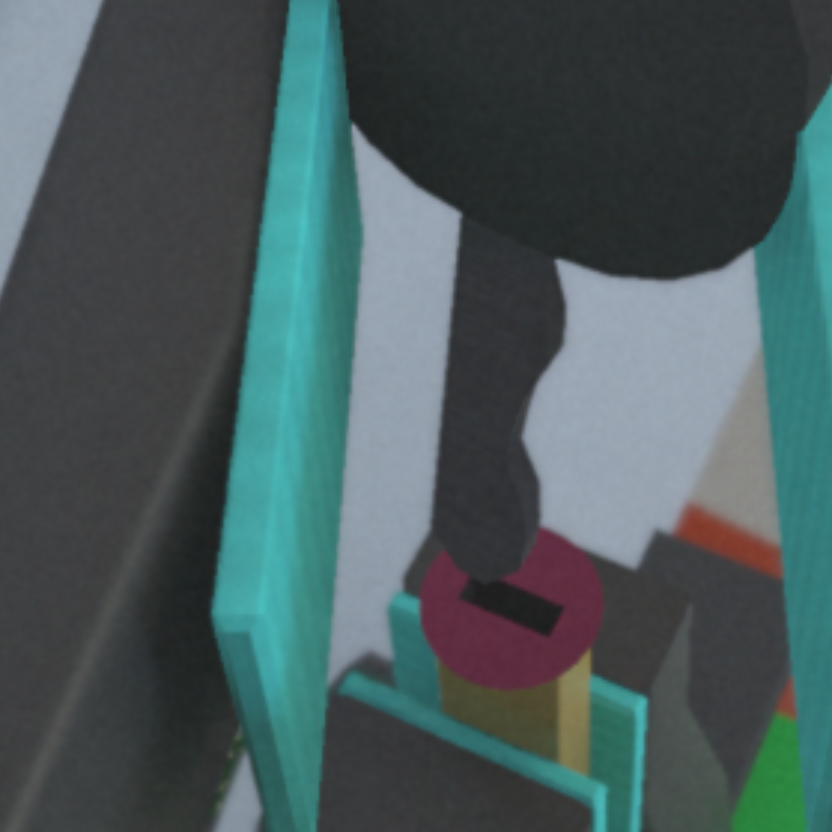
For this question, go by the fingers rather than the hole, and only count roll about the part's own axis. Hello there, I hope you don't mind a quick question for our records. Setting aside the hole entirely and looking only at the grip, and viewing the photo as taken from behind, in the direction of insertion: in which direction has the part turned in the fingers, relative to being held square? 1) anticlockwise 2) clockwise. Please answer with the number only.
2
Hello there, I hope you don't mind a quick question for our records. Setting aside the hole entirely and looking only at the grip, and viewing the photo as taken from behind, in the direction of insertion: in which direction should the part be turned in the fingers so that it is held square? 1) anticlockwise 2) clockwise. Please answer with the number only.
1
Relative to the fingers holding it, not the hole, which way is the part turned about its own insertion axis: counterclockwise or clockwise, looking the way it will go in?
Clockwise
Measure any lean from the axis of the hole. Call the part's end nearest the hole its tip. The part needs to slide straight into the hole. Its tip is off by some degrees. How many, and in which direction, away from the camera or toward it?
3 degrees, toward the camera.
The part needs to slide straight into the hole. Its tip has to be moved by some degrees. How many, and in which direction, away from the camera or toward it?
3 degrees, away from the camera.
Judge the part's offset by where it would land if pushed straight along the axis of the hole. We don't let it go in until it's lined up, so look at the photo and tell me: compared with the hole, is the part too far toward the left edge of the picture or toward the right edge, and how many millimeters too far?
Toward the left edge, 1.9 mm
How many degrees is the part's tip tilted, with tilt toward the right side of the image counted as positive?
-6°
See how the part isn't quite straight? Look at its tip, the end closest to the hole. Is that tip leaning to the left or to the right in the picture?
Left
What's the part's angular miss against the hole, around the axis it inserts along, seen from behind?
3 degrees clockwise
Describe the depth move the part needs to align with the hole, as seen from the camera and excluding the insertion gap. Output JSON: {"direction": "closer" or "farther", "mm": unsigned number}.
{"direction": "farther", "mm": 3.5}
